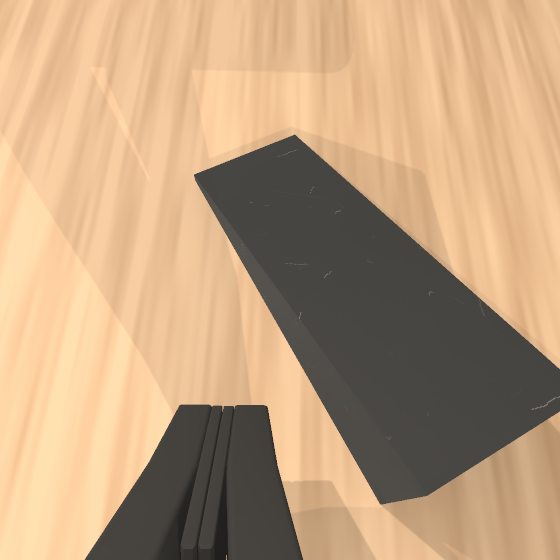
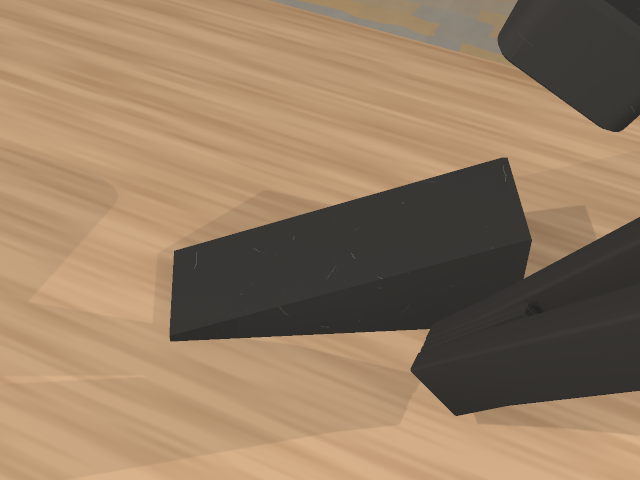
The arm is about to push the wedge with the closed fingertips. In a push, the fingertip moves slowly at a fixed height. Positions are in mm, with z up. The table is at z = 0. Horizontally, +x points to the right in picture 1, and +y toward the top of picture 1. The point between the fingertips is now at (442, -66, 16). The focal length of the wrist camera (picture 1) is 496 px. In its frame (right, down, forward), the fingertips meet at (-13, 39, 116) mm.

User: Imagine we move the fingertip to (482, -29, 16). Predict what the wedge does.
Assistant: It slides along with almost no turn.

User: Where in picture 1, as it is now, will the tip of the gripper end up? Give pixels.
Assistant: (378, 302)
